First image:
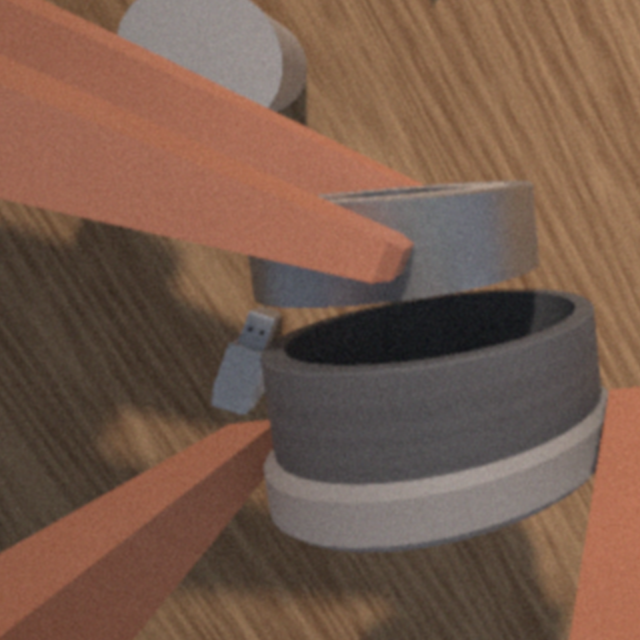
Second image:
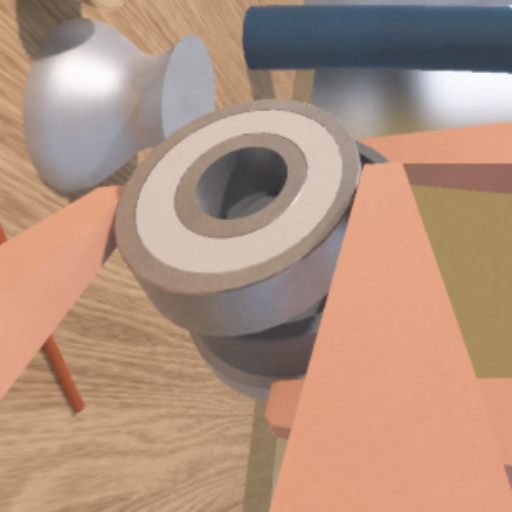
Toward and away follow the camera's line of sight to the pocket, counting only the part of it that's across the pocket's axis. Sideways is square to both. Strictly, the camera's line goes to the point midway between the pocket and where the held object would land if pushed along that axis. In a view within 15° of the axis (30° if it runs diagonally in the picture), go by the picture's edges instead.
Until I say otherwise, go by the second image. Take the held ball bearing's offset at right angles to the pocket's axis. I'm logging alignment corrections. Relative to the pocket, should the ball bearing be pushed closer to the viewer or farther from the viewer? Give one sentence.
It should be pushed farther from the viewer.
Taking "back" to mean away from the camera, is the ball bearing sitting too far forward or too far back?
too far forward
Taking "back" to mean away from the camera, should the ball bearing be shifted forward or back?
back
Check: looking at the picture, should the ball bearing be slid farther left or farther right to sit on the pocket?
Farther right
